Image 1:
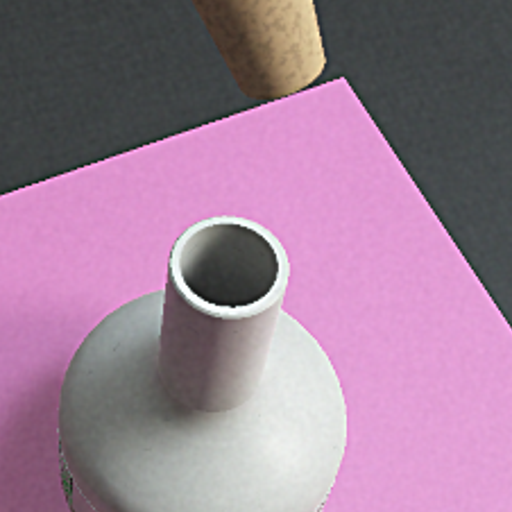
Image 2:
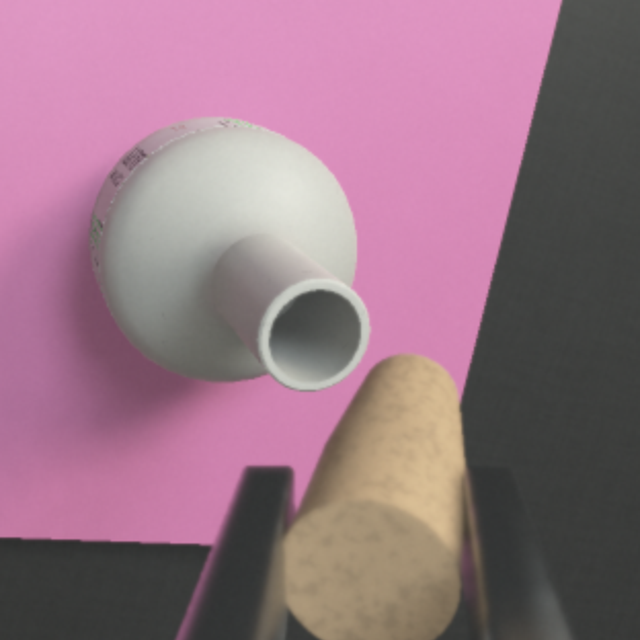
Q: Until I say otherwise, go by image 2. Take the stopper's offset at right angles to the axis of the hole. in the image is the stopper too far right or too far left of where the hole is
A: too far left

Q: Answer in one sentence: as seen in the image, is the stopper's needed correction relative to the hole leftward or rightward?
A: Its needed correction is rightward.

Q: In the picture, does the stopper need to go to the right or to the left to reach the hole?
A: It needs to go to the right.

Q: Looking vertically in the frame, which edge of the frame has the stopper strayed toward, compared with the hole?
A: The top edge

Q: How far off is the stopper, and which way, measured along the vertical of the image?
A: 5.1 mm toward the top

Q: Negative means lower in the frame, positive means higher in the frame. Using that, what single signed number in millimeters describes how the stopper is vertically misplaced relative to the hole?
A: +5.1 mm

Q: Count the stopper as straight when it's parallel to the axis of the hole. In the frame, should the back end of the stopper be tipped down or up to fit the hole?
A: up

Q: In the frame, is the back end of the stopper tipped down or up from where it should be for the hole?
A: down

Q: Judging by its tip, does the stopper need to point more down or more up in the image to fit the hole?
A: down

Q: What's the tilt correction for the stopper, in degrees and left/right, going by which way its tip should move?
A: 30° left

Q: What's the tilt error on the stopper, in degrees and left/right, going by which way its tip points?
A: 30° right

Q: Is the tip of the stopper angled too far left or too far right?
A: Too far right
